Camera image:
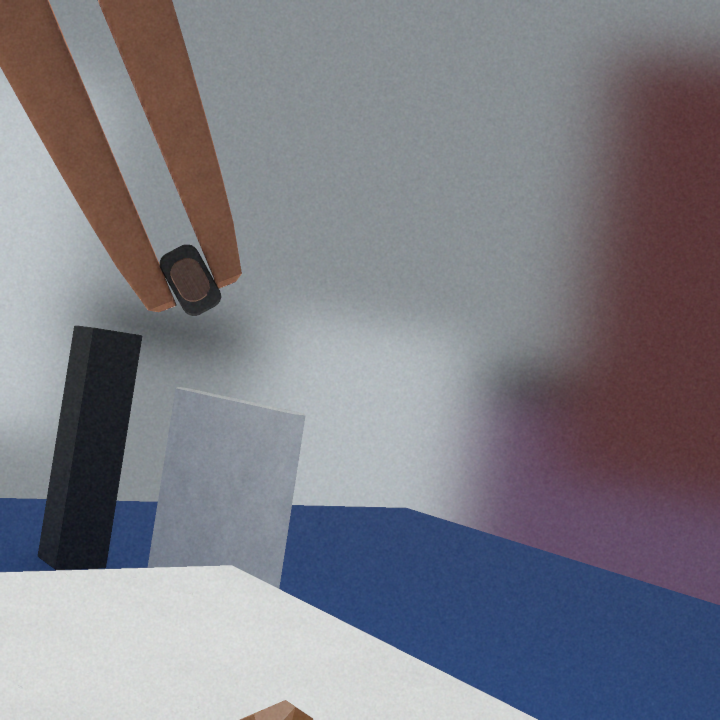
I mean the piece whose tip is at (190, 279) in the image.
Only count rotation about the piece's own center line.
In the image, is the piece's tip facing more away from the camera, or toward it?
Toward
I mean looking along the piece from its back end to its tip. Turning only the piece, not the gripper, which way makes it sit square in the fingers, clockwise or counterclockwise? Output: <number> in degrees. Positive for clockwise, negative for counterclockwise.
-6
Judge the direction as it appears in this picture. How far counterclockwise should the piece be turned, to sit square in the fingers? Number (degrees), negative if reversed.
-6
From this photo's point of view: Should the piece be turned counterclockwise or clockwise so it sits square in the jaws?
Clockwise
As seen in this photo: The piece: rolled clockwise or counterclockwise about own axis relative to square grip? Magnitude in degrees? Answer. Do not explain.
Counterclockwise, 6°
